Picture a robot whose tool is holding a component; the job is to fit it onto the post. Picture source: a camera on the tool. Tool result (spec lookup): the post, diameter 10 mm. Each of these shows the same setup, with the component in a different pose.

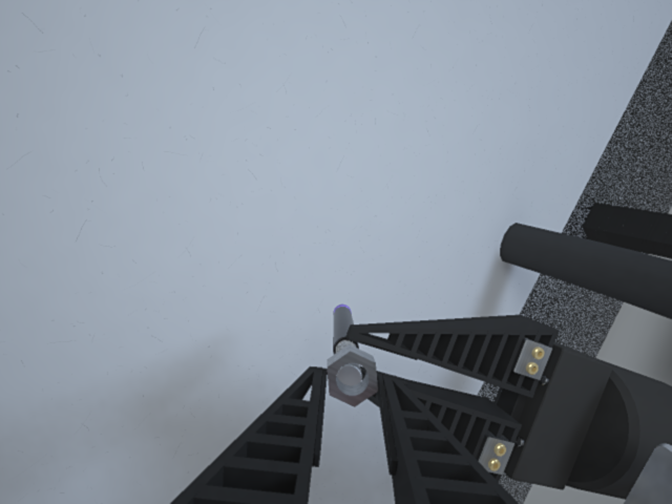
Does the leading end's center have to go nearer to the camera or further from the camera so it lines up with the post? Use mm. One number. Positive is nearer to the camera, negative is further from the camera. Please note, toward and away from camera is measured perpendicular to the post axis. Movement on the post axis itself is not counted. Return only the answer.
-5.6
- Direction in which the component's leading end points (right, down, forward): [-0.01, -0.01, 1.00]

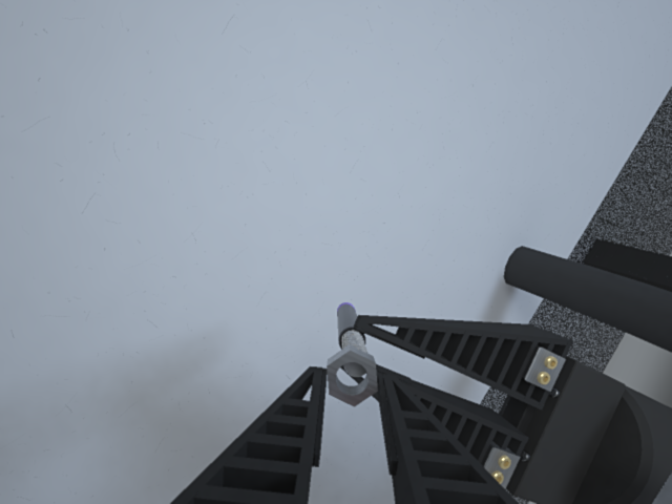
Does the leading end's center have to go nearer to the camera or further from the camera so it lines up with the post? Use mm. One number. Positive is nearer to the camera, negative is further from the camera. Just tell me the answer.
1.8
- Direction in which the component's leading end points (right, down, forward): [0.01, 0.03, 1.00]
